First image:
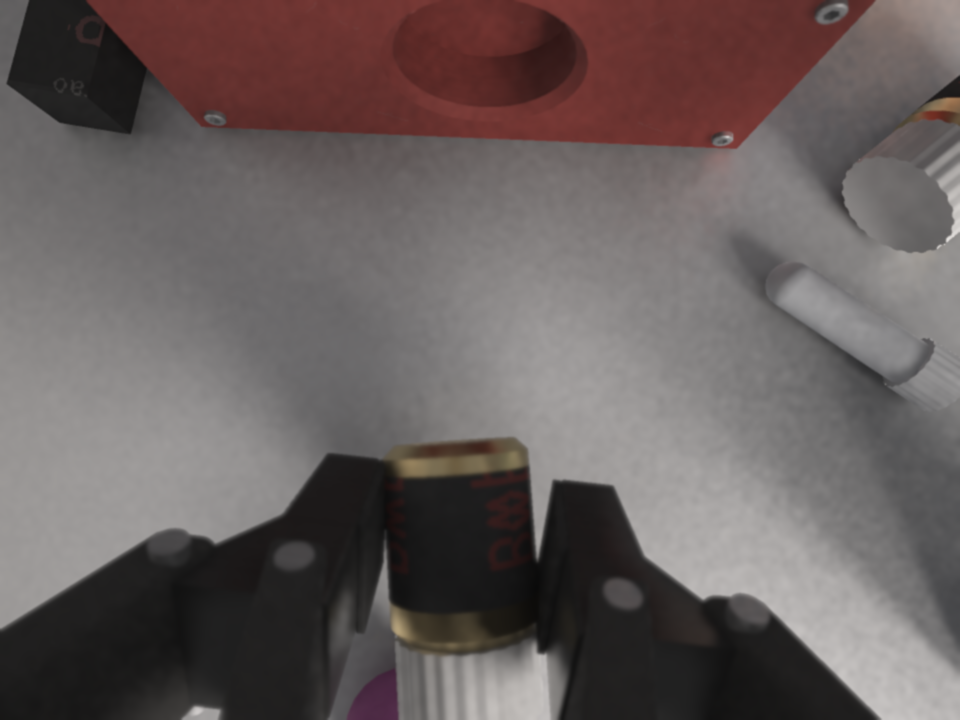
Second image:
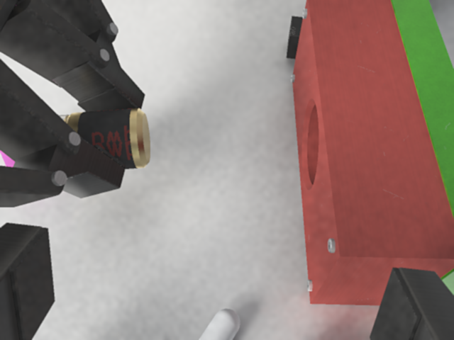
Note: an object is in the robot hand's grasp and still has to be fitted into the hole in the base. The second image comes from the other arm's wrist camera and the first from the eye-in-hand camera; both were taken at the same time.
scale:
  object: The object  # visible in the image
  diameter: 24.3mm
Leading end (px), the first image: [454, 441]
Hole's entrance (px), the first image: [484, 69]
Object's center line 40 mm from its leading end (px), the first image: [470, 692]
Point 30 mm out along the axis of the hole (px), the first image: [477, 232]
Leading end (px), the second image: [146, 137]
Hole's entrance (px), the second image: [309, 144]
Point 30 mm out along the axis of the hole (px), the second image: [234, 143]
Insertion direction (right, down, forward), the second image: [1.00, 0.02, -0.01]
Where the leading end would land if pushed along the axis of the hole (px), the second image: [308, 141]
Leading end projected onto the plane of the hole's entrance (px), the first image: [470, 71]
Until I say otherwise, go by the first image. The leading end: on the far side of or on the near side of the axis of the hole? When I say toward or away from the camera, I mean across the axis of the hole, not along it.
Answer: Far side
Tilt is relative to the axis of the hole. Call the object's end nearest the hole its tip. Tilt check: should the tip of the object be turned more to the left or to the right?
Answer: right
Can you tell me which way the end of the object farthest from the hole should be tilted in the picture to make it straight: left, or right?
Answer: Left
